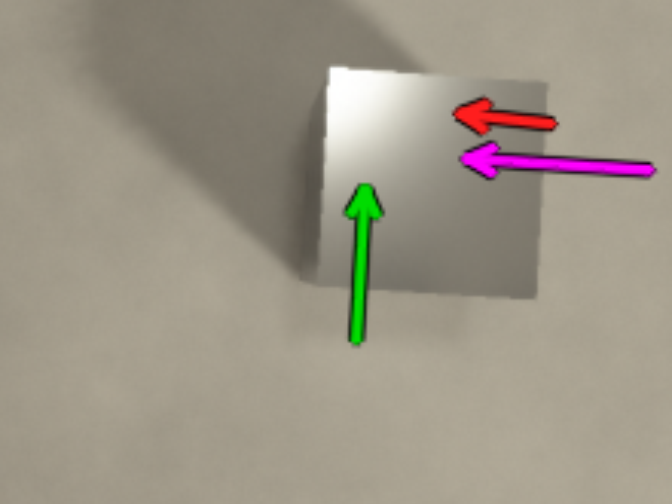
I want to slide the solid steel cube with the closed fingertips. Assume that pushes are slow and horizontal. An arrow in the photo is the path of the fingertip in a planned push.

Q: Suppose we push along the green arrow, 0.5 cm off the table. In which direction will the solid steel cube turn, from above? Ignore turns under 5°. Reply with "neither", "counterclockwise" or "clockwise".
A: clockwise
